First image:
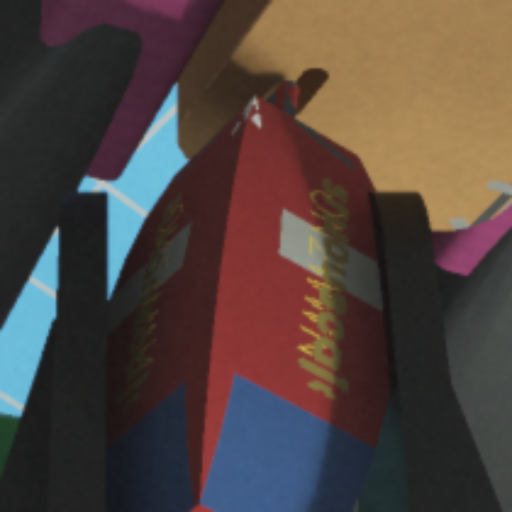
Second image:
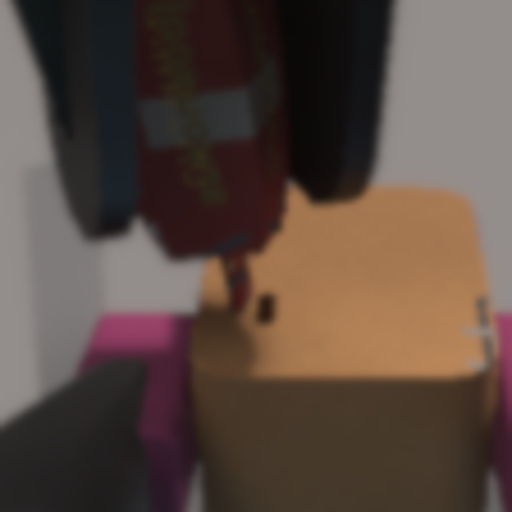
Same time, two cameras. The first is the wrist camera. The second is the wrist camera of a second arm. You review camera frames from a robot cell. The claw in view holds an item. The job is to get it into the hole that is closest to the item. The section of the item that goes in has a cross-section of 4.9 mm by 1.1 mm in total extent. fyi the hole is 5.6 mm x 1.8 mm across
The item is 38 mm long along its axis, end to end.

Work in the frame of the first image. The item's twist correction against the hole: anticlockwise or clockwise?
The twist correction is anticlockwise.
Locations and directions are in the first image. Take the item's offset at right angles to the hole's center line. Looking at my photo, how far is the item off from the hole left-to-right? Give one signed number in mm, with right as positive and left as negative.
-1.9 mm
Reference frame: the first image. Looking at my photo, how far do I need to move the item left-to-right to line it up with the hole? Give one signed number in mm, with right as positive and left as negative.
+1.9 mm
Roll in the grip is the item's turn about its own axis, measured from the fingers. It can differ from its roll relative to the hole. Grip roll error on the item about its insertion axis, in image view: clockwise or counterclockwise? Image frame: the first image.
clockwise
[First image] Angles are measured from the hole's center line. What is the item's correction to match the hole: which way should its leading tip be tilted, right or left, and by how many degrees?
Left, 6 degrees
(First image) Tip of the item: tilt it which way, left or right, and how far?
6° to the left
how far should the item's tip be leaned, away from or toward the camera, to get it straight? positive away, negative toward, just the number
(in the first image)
-10°
